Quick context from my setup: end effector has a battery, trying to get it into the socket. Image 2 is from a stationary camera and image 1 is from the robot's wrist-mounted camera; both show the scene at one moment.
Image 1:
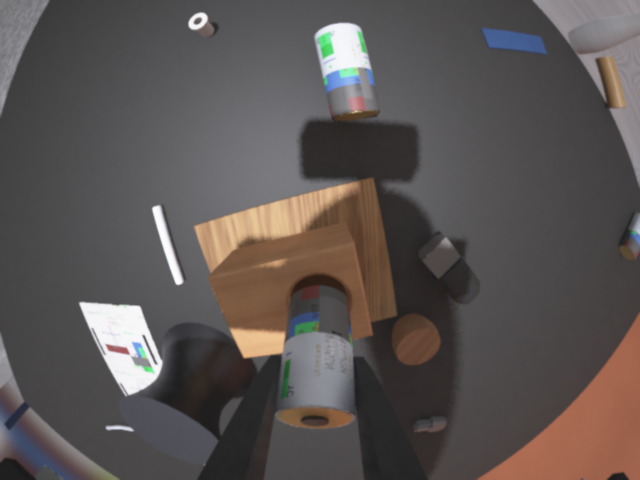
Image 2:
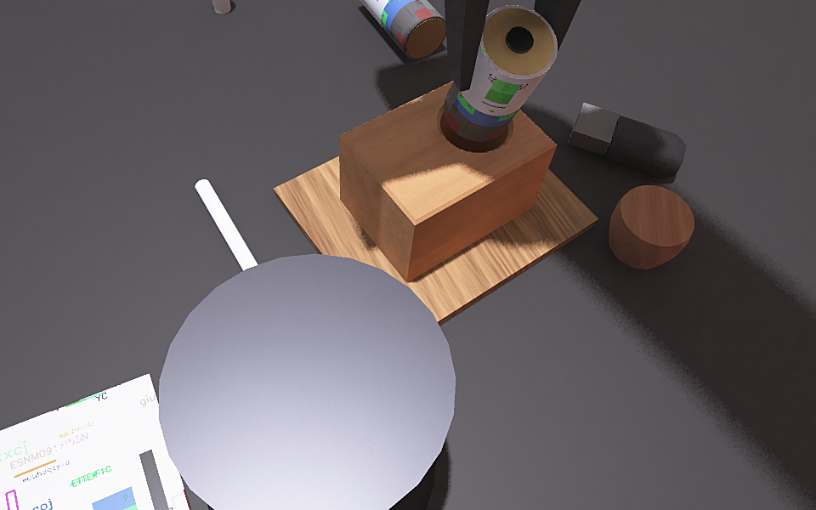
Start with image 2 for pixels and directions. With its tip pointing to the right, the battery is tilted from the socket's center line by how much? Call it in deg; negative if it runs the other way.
-9

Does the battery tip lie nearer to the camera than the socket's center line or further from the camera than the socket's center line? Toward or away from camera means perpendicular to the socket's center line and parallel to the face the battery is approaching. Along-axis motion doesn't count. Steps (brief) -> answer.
Image 2: tip at [476, 110], socket at [475, 123]
Image 1: tip at [319, 306], socket at [319, 303]
Let g be the gap along the axis, d the offset away from image 2's camera, and s the offset to the right in image 2
s ≈ -0.6 mm
In image 2 it looks 4.6 mm out along the axis: 0.69 g + 0.72 d = 4.6
In image 1 it looks 1.3 mm out along the axis: 0.49 g - 0.72 d + 0.48 s = 1.3
Solving: g = 5.2 mm, d = 1.4 mm
So: further

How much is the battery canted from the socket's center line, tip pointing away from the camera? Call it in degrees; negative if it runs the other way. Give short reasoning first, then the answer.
Tip at [476, 110]
50 mm back along its center line: [518, 41]
If it were straight, that would be at [501, 1]
The difference has a component of 28.1 px nearer to the camera
At about 2.06 px/mm, that's 28.1 / 2.06 = 13.6 mm
Its back end leans asin(13.6 / 50) = 16° that way, so its tip points further from the camera
So: 16

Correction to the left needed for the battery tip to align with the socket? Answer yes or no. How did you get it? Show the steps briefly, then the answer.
Tip at [476, 110], socket at [475, 123]
Gap along the axis ≈ 5.3 mm
Pushed straight in, it lands at [474, 120]
Its miss has a component of 1.6 px to the left
Scale that way ≈ 2.55 px/mm
Offset = 1.6 / 2.55 = 0.6 mm
So: no
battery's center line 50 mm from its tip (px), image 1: [314, 419]
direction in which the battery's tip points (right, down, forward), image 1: [0.04, -0.59, 0.81]
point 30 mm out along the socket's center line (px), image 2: [488, 64]
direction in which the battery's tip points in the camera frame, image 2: [-0.17, 0.23, 0.96]
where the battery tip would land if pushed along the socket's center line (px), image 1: [319, 300]

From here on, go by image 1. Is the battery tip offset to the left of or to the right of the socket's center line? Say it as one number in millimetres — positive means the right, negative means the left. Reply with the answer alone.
0.2

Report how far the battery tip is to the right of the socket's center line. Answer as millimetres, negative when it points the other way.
0.2

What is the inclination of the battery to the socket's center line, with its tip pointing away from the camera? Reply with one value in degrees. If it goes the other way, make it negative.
-19

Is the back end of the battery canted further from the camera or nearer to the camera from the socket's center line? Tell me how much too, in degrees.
further, 19°
